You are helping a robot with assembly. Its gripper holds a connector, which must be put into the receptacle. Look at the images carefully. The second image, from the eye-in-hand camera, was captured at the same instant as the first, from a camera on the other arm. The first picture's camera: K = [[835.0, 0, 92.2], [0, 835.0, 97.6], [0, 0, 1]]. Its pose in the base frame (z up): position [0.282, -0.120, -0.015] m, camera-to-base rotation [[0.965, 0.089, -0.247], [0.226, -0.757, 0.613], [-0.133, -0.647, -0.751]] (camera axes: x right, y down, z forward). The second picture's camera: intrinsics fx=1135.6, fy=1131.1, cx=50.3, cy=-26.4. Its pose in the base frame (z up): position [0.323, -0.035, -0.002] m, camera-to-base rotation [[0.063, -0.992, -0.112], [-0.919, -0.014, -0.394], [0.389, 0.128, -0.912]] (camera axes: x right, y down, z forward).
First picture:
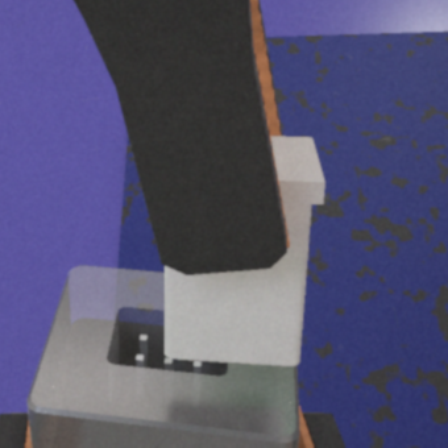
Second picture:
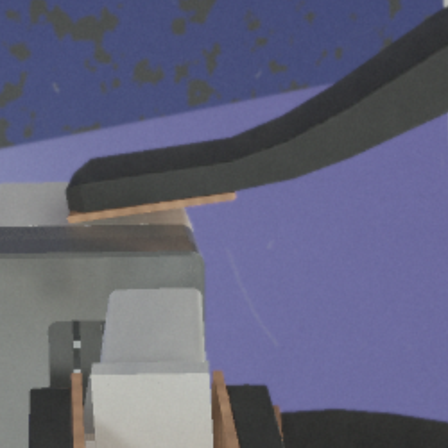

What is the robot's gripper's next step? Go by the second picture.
Tilt the connector's tail end 6.2° to the right, pivoting on its leading end. Roll it 3.2° clockwise, as seen from its tail end. Shift the connector 7 mm to the left and 5 mm away from the viewer. Then push it straight in.
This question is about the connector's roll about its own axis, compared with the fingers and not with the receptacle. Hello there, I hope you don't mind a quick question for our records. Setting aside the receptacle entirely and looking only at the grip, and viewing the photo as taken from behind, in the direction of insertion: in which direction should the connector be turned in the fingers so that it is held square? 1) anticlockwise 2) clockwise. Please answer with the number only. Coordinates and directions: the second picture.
2
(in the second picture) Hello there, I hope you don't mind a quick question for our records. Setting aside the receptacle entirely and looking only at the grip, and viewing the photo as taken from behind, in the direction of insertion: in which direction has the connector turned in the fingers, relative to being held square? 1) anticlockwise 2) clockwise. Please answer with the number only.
1
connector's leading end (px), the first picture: (230, 335)
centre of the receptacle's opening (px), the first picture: (169, 339)
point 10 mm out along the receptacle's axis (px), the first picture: (170, 263)
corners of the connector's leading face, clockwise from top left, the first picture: (168, 305), (291, 312), (300, 369), (163, 360)
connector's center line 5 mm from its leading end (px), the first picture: (232, 289)
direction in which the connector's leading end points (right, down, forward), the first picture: [0.02, 0.93, 0.35]
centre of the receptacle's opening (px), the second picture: (92, 379)
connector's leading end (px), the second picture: (158, 349)
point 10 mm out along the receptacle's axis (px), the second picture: (96, 430)
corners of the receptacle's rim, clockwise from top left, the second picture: (47, 321), (136, 319), (137, 437), (49, 438)
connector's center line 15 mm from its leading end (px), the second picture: (155, 433)
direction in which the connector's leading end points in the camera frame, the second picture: [0.11, -0.12, 0.99]
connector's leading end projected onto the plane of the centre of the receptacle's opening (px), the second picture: (152, 318)
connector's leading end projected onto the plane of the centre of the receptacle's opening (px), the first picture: (227, 388)
